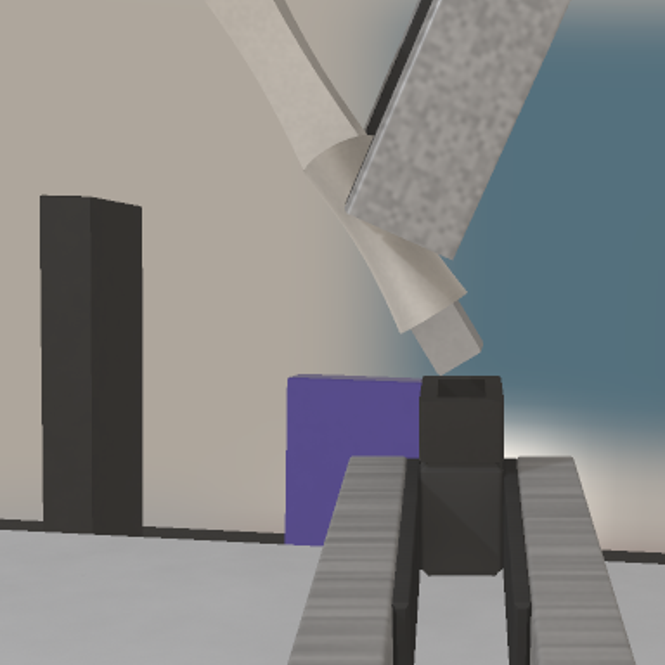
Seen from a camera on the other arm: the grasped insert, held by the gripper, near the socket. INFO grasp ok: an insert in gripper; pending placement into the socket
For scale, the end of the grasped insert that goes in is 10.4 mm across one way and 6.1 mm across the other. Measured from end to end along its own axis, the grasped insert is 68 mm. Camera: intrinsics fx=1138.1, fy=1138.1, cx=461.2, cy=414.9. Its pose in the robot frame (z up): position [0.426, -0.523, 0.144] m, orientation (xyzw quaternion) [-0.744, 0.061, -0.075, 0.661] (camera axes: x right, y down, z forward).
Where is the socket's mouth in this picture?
[461, 387]

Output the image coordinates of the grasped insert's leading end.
[462, 359]

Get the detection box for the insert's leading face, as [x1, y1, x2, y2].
[440, 344, 483, 376]

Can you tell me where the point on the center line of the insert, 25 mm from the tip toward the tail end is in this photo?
[360, 188]

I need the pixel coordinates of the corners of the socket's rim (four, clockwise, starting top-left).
[438, 379], [485, 379], [486, 397], [436, 397]

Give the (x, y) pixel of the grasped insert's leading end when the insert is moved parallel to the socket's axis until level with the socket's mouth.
[462, 394]

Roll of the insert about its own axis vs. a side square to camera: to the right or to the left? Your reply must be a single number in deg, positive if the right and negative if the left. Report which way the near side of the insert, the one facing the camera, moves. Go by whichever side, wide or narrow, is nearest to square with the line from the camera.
-5.7

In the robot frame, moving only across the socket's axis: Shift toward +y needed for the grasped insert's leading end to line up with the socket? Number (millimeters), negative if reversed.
3.7

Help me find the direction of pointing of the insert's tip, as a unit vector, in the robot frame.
[0.53, -0.09, -0.84]

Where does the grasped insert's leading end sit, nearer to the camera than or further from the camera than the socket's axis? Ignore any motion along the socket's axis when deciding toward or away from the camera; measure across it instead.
Nearer

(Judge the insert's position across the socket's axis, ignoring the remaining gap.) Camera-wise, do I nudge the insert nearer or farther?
farther

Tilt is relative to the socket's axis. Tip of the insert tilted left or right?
Right

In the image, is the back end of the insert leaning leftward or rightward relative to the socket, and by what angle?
Leftward, 30.9°

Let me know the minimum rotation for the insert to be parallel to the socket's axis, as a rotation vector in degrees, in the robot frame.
[12, 29, 4]

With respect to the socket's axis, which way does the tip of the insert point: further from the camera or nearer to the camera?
Nearer

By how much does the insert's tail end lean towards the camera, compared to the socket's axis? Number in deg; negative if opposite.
-7.2

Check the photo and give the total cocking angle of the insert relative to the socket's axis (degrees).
31.7
